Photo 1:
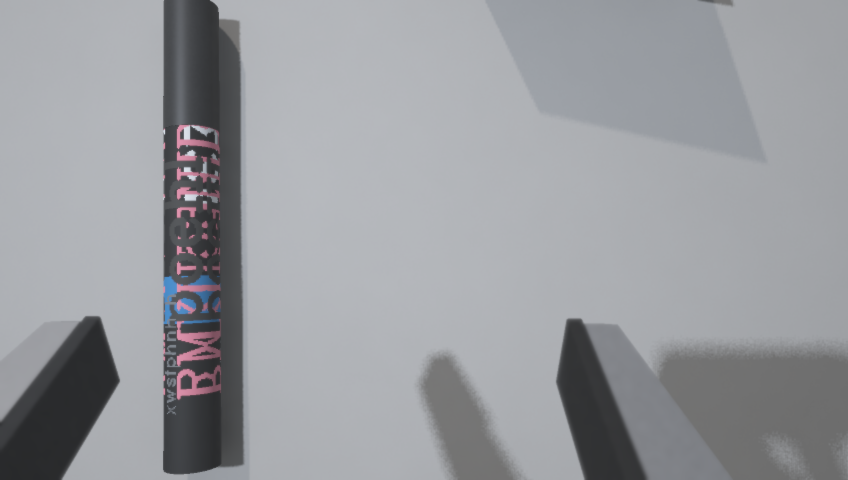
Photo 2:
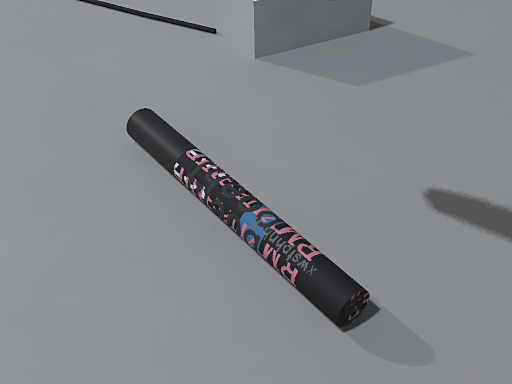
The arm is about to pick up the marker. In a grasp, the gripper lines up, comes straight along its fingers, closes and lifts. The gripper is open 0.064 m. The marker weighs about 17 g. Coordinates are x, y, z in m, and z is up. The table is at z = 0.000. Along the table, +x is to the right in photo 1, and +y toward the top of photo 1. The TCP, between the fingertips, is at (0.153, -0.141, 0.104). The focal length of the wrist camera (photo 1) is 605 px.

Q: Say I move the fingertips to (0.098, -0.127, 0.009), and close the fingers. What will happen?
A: It's held firmly, and lifts cleanly.

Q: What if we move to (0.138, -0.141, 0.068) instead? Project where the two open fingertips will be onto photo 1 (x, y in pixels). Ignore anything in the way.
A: (123, 332) and (442, 333)

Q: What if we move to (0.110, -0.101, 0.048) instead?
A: (53, 155) and (322, 158)

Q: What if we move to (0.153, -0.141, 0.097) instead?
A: (134, 344) and (549, 345)
